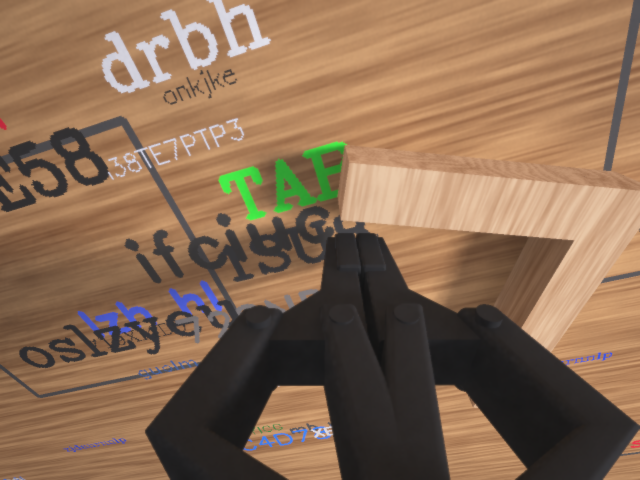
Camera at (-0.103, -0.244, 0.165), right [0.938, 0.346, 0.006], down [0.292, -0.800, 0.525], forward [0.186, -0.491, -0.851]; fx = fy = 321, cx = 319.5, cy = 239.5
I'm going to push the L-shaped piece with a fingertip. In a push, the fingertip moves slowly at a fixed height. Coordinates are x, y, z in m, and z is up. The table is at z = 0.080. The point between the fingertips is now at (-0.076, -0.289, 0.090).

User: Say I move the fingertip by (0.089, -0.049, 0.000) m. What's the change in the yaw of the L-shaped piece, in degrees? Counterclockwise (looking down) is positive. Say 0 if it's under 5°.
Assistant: 16
